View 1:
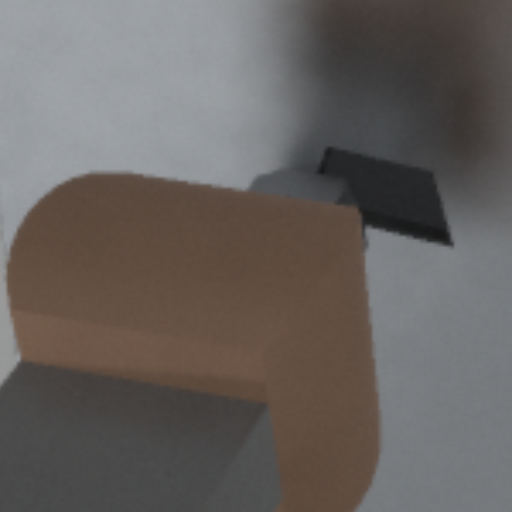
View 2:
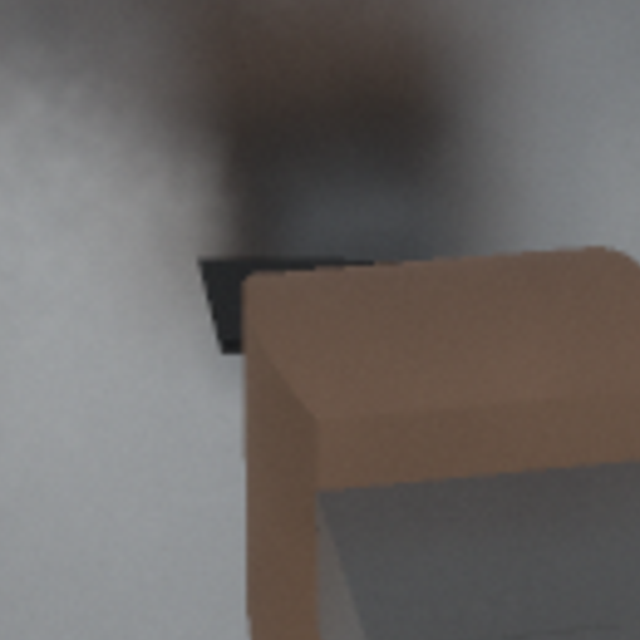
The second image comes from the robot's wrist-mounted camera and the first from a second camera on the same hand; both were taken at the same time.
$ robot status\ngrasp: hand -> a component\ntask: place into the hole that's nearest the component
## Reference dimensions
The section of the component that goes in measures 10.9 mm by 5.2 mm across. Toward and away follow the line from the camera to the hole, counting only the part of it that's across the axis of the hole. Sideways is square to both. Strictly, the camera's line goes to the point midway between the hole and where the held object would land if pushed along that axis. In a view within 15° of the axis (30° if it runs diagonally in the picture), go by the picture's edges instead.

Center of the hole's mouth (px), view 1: (378, 194)
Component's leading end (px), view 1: (315, 192)
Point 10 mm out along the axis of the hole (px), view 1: (333, 263)
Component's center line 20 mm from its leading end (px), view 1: (217, 335)
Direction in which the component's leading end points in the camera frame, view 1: [0.28, -0.62, 0.74]
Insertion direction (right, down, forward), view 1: [0.28, -0.62, 0.74]
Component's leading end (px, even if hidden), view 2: (376, 293)
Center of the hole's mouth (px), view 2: (293, 307)
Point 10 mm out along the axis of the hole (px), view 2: (320, 379)
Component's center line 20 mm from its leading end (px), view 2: (440, 442)
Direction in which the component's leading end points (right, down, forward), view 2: [-0.21, -0.39, 0.90]
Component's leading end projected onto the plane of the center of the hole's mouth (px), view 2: (375, 292)
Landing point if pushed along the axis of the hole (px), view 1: (316, 191)
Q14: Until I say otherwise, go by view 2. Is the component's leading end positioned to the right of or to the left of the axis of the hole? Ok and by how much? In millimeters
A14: 5 mm right
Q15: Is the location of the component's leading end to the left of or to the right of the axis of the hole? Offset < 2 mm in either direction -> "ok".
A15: Right
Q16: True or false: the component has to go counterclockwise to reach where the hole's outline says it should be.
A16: False.
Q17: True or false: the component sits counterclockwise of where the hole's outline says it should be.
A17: True.
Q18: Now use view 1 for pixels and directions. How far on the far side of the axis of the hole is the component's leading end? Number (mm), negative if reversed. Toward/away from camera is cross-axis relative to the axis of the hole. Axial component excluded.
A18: +3
